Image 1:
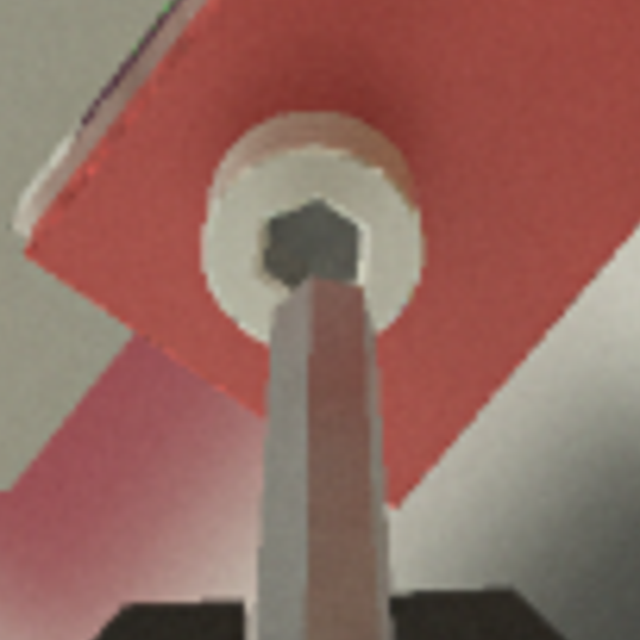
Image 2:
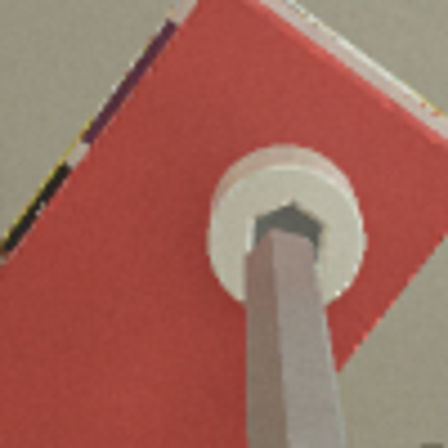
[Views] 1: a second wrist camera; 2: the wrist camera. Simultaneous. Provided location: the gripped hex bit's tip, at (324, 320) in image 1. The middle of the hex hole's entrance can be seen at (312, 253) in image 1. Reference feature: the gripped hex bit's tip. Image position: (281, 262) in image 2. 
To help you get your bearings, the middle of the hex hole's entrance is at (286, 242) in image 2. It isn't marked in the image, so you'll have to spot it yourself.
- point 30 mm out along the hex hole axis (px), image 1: (311, 411)
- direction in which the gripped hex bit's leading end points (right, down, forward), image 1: [0.01, -0.31, 0.95]
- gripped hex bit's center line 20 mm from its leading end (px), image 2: (287, 327)
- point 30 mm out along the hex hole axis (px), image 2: (296, 334)
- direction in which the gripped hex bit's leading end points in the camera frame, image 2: [-0.04, -0.21, 0.98]
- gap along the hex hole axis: 11.4 mm
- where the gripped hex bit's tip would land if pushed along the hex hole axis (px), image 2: (278, 232)
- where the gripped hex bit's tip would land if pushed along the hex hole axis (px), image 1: (324, 266)

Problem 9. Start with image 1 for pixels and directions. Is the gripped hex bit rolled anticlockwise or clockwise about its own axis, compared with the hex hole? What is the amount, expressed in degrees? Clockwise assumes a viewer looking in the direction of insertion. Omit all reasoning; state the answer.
22.4 deg anticlockwise

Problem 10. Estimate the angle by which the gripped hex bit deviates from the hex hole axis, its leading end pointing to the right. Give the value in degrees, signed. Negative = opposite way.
0.0
